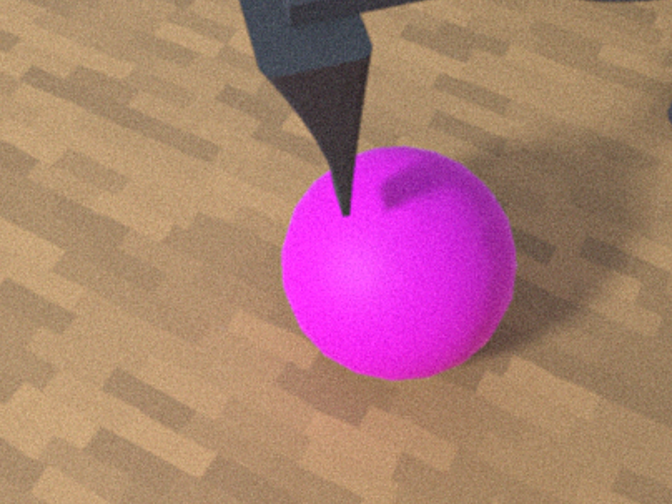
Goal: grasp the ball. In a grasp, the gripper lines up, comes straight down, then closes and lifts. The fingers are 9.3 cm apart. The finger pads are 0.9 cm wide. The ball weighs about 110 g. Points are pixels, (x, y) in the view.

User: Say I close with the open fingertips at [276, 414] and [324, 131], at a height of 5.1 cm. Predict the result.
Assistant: It slips out as the fingers close.
